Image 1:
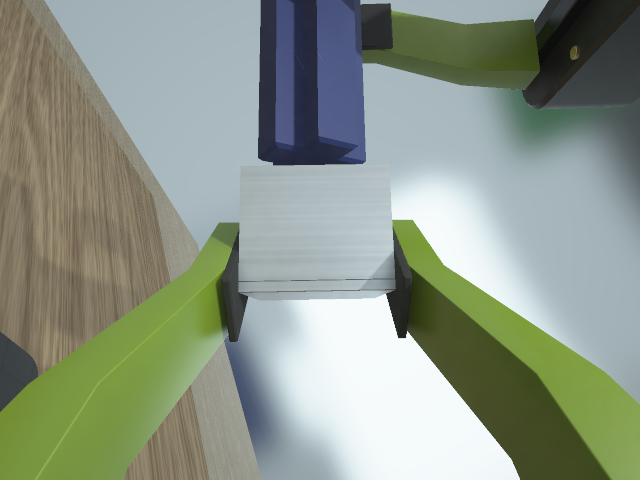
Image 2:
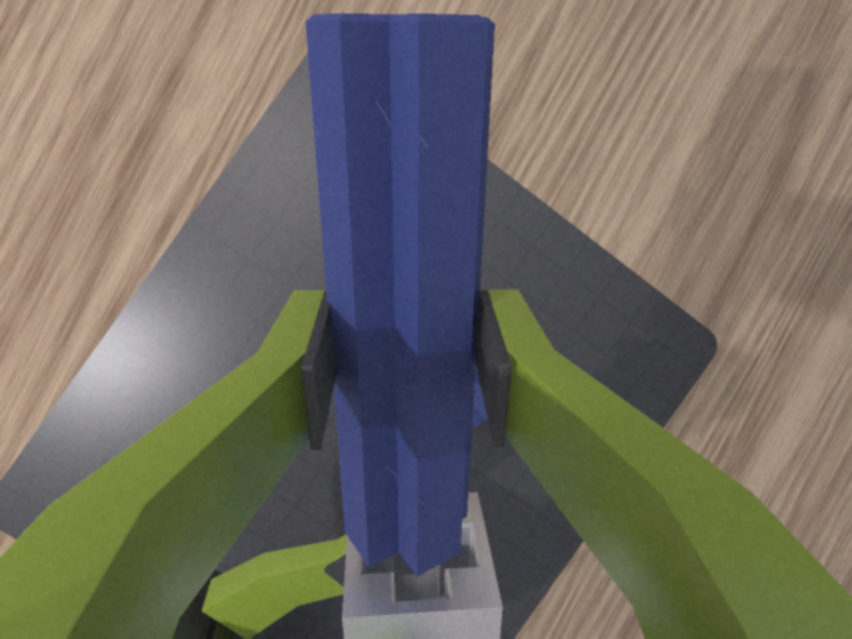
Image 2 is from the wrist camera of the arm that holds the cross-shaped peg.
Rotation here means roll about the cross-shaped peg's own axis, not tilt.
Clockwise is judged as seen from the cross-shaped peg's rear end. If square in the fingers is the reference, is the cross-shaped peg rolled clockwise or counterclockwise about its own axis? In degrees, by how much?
Counterclockwise, 31.5 deg
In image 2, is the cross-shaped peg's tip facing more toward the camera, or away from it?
Away
